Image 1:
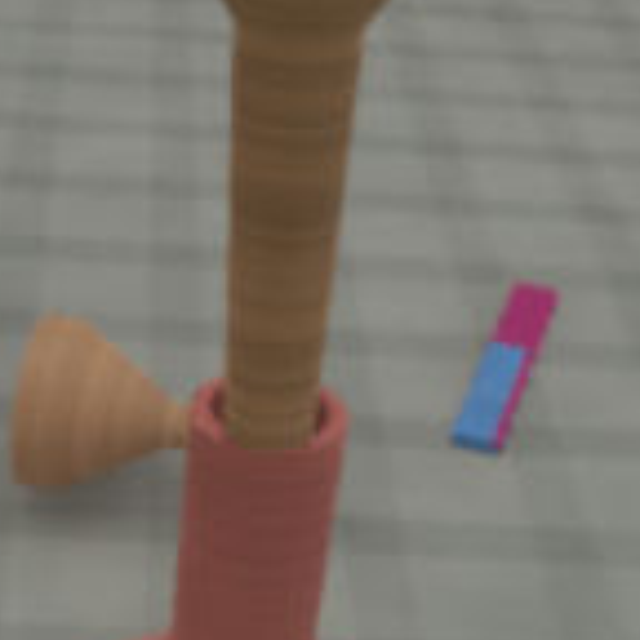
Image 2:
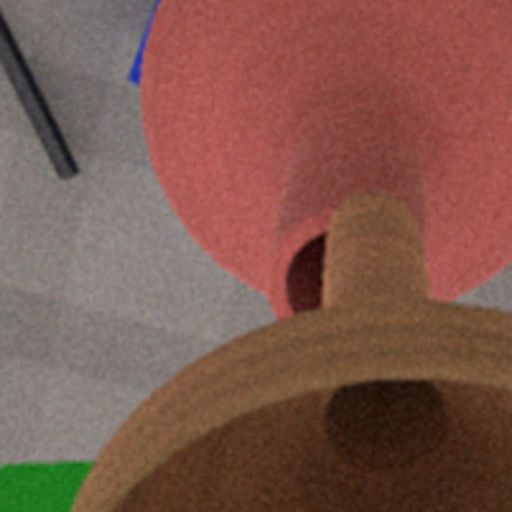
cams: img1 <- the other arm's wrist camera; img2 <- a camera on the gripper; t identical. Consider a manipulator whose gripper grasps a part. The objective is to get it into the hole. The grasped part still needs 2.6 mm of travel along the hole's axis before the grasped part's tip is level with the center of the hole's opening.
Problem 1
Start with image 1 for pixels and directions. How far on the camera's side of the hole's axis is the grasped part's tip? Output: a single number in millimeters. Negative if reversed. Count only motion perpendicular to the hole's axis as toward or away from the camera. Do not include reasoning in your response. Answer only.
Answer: 8.2
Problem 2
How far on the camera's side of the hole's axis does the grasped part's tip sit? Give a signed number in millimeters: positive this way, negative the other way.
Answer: 8.2
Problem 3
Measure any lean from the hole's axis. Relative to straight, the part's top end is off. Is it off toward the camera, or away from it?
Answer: toward
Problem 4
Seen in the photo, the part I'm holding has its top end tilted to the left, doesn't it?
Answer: Yes
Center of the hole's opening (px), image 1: [269, 408]
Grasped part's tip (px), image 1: [268, 427]
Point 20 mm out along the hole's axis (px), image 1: [288, 255]
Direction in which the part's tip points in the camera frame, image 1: [-0.03, 0.77, 0.64]
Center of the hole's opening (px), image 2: [347, 287]
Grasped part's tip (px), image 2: [372, 234]
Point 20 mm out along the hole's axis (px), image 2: [340, 363]
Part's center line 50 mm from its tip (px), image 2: [387, 441]
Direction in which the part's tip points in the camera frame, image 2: [-0.04, -0.49, 0.87]
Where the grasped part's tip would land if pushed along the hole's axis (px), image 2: [373, 225]
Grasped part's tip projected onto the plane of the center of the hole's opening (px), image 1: [266, 446]
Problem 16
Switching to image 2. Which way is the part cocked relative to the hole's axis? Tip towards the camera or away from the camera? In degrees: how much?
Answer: Away, 1°
